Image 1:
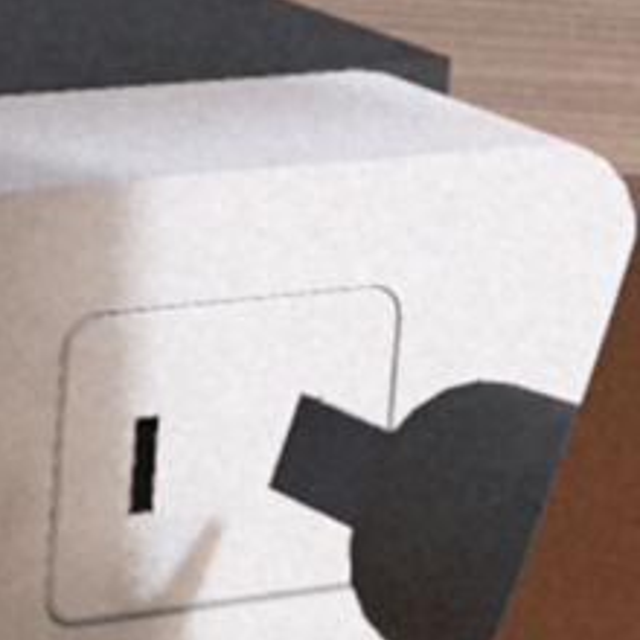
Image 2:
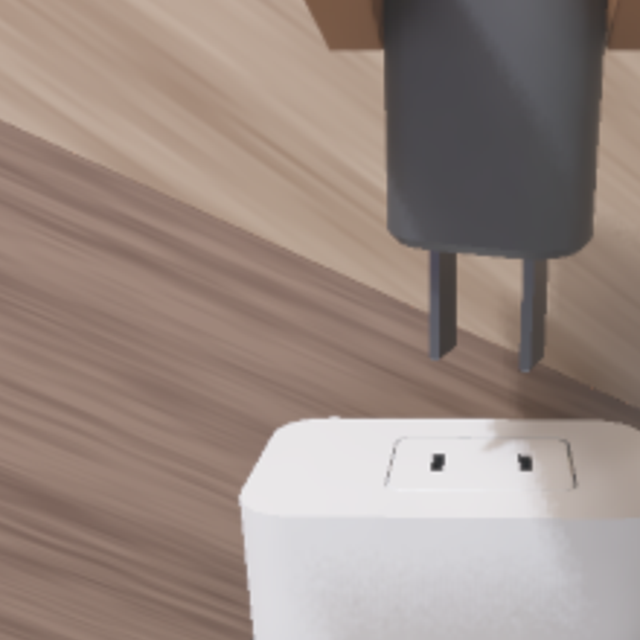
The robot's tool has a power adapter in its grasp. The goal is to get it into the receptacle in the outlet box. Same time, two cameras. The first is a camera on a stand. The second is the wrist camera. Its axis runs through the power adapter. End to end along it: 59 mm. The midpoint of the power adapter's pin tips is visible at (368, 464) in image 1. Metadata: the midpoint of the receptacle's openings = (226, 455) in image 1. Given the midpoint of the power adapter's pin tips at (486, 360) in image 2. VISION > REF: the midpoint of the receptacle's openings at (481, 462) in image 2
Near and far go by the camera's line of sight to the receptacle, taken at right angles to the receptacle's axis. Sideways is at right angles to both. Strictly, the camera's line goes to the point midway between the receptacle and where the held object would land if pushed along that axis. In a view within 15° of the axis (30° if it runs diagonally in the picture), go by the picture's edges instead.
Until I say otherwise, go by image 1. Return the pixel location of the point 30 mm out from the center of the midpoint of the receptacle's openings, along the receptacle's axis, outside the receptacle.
(502, 604)

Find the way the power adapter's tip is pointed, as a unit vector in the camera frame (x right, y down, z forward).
[-0.43, -0.19, 0.88]

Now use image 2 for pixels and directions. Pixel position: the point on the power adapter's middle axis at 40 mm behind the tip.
(493, 32)

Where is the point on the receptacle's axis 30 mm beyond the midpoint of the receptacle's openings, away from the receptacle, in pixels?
(482, 252)

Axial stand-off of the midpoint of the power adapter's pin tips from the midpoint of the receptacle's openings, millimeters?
17 mm

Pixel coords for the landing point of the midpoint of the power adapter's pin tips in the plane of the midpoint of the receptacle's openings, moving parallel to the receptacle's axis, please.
(486, 474)

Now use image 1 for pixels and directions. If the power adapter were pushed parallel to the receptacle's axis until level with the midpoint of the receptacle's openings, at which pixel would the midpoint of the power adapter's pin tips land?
(222, 388)

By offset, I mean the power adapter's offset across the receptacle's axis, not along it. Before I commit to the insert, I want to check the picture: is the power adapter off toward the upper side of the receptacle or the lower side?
It's off toward the upper side in the picture.

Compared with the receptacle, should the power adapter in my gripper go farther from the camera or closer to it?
It should go farther from the camera.

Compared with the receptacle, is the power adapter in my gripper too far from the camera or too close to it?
It's too close to the camera.

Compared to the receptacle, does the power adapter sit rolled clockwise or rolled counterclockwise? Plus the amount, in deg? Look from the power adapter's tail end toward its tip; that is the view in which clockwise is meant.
clockwise, 19.3°

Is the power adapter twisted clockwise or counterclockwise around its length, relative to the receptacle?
clockwise

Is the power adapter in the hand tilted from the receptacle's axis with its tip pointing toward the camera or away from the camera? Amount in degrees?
away, 1.7°

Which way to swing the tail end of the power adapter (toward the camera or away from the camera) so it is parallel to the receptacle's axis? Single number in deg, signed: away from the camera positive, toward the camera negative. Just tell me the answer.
1.7

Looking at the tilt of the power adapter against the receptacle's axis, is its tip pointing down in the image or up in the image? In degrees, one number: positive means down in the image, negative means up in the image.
1.4

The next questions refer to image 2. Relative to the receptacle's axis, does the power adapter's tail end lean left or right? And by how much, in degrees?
right, 0.8°

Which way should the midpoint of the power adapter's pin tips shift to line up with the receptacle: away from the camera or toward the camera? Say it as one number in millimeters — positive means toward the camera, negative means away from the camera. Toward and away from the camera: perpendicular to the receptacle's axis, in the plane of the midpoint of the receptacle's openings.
-5
